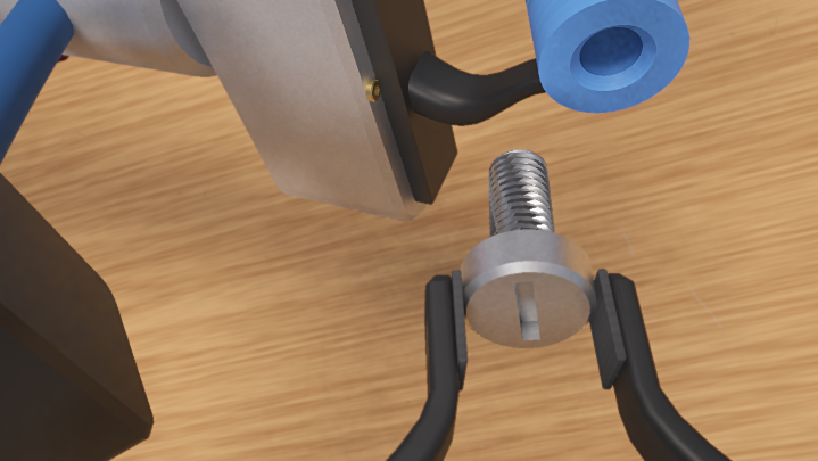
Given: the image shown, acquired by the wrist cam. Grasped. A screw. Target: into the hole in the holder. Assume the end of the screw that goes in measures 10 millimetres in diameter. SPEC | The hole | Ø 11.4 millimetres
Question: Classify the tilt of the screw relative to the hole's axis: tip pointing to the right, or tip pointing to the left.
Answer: right

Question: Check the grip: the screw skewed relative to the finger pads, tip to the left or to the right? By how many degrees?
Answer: 4 deg right

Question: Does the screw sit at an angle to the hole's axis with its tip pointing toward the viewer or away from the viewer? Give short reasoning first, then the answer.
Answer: If it were straight, the screw would be seen about 49° from end-on
It's seen about 41° from end-on
Its rear end leans 49 - 41 = 8° toward the viewer, so its tip points away from the viewer
Final answer: away

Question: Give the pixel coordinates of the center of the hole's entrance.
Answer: [612, 59]

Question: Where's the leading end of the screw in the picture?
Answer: [517, 170]

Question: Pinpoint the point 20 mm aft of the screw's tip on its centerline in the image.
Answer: [523, 259]

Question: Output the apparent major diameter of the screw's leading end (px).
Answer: 58

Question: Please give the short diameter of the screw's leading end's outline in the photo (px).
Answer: 43

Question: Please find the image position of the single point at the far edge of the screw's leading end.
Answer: [523, 191]

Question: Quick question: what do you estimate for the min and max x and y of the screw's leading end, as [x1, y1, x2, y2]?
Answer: [488, 148, 546, 192]

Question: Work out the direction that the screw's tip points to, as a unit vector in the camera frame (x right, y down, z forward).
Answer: [0.07, -0.72, 0.69]

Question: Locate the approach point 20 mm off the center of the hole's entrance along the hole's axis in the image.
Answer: [634, 139]

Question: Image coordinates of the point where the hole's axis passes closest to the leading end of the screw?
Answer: [639, 157]

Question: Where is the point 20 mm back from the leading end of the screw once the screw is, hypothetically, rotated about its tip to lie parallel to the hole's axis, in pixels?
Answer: [531, 270]
